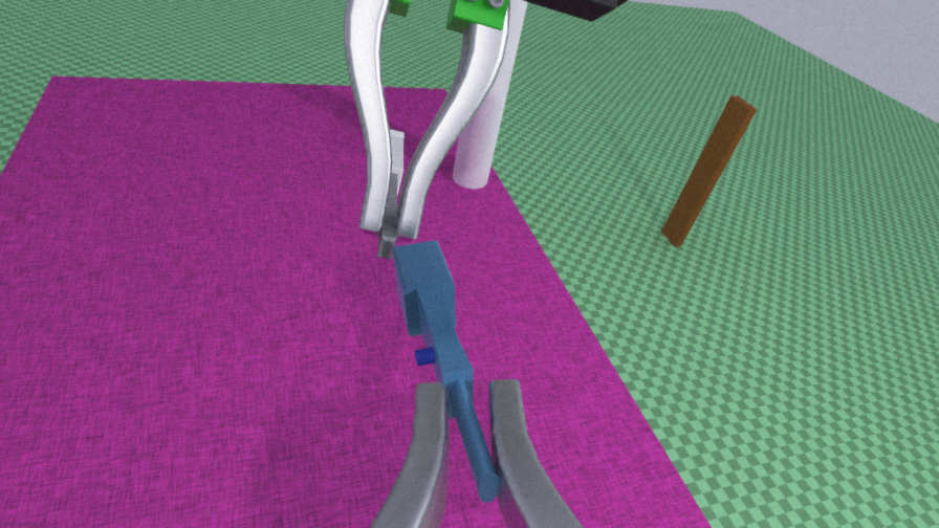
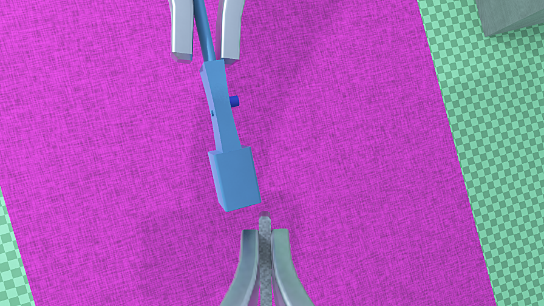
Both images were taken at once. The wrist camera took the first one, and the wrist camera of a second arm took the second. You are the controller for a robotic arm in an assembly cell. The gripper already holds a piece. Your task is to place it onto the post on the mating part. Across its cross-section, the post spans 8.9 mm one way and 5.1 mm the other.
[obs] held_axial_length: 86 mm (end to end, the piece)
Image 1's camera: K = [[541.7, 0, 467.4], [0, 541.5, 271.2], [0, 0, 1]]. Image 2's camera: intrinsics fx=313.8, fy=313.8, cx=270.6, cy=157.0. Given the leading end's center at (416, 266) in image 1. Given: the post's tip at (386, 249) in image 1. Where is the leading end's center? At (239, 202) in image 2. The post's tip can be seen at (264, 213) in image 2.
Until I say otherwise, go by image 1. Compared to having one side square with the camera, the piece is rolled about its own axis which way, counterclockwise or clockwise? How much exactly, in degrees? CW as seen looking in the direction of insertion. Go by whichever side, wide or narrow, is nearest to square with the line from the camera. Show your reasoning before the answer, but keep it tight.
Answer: Across its leading end, its midline runs from (394, 270) to (438, 262)
Square to the camera, that would run from (395, 273) to (438, 259)
So it's rolled about 10° clockwise
Final answer: Clockwise, 10 degrees
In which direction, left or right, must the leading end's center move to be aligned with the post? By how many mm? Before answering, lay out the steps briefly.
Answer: Leading end at (416, 266), post at (386, 249)
Gap along the axis ≈ 4.9 mm
Pushed straight on, it lands at (416, 258)
Its miss has a component of 30.0 px right
Scale that way ≈ 2.89 px/mm
Offset = 30.0 / 2.89 = 10.4 mm
Final answer: Left, 10.4 mm
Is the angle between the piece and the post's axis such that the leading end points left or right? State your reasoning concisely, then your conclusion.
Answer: Leading end at (416, 266)
50 mm back along its center line: (450, 370)
If it were straight, that would be at (421, 366)
The difference has a component of 30.0 px right
At about 3.72 px/mm, that's 30.0 / 3.72 = 8.1 mm
Its back end leans asin(8.1 / 50) = 9° that way, so its leading end points left
Final answer: Left
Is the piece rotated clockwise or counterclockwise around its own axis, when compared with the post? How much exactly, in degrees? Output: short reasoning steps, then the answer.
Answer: Across its leading end, its midline runs from (394, 270) to (438, 262)
Matched to the post, that would run from (394, 264) to (438, 268)
So it's rolled about 17° counterclockwise
Final answer: Counterclockwise, 17 degrees
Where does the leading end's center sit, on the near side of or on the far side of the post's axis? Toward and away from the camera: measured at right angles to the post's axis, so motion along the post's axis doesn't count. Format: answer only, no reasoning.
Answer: Far side
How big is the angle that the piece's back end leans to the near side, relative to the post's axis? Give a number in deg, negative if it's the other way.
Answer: -3
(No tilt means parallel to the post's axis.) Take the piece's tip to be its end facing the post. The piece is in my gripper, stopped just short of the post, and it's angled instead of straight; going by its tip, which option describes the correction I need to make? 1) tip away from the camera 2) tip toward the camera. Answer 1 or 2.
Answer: 1
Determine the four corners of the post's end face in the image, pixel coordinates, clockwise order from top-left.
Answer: (384, 240), (392, 242), (388, 258), (380, 256)
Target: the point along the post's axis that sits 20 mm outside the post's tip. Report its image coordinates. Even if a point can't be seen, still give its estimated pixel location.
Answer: (385, 281)
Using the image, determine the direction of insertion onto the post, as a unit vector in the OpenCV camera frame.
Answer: [-0.10, -0.54, 0.83]
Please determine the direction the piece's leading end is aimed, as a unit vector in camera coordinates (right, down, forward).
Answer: [-0.26, -0.57, 0.78]
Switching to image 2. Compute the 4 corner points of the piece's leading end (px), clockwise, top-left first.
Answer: (218, 202), (250, 193), (262, 202), (225, 212)
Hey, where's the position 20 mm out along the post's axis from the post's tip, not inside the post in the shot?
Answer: (263, 168)
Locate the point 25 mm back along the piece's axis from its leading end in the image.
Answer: (227, 146)
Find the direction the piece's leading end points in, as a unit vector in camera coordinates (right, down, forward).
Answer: [0.18, 0.97, 0.14]
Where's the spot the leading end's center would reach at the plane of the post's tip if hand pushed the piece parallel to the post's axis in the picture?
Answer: (239, 213)
